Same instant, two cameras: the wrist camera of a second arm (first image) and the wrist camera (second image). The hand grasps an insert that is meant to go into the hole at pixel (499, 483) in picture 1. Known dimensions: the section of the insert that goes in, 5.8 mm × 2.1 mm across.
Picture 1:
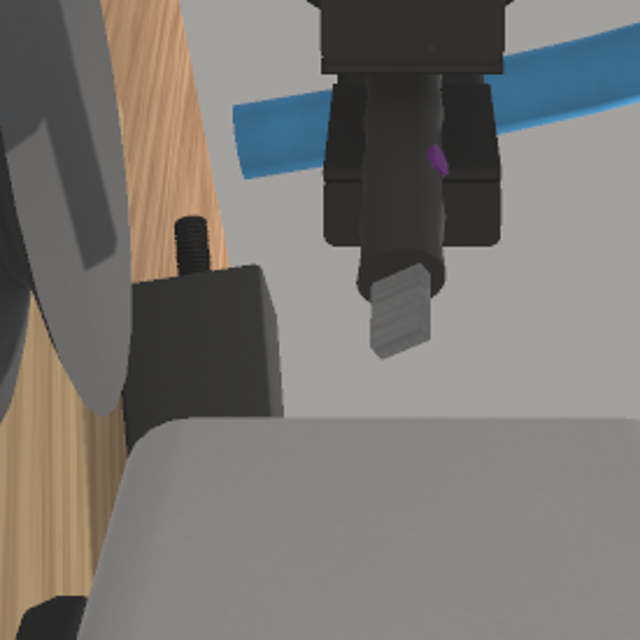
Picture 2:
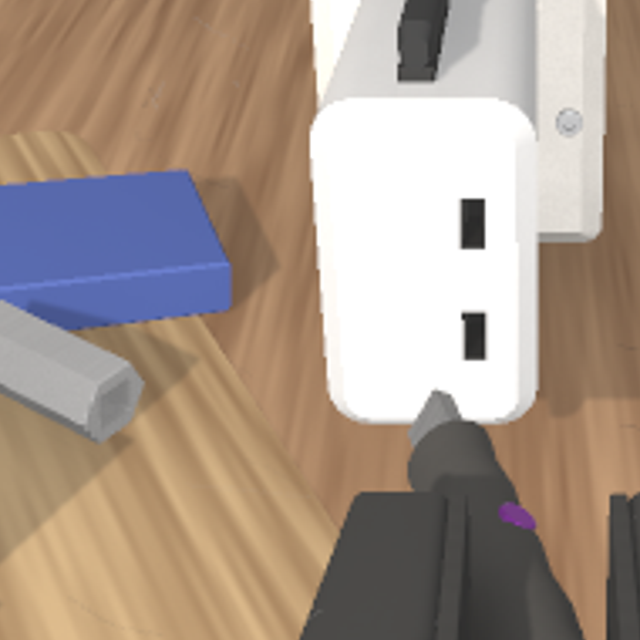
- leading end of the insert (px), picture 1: (400, 344)
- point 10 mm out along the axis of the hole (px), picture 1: (493, 415)
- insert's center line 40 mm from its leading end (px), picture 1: (404, 91)
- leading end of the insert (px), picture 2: (429, 412)
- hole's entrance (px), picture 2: (472, 224)
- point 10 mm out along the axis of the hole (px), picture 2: (468, 262)
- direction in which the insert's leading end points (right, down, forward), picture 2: [-0.29, -0.41, 0.86]
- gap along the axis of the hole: 0.0282 m
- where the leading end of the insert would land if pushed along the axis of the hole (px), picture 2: (444, 285)
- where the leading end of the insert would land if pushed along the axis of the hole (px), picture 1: (398, 519)

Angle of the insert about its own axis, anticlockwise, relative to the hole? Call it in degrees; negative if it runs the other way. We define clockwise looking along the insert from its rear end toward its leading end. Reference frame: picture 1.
-31.2

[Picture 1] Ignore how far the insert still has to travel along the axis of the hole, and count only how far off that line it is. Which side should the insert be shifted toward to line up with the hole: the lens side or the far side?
the lens side

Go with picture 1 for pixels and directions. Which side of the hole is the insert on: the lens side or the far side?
the far side

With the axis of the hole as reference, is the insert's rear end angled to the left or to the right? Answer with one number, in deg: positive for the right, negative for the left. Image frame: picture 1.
1.1

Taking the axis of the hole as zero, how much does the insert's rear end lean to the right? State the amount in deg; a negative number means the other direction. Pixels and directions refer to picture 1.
1.1

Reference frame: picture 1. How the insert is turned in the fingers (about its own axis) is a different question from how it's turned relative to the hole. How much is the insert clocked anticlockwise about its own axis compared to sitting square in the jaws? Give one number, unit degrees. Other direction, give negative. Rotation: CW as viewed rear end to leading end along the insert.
-31.2

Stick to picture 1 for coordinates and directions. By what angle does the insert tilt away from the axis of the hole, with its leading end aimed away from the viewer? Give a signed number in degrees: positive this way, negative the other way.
17.0

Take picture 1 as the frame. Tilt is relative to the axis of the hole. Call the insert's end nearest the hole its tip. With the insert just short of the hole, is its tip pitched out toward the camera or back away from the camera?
Back away from the camera

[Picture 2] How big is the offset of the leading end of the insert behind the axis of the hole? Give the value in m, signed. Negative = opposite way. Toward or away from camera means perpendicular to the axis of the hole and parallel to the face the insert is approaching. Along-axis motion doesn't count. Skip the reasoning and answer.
0.0086

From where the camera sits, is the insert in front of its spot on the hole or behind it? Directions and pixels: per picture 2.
behind
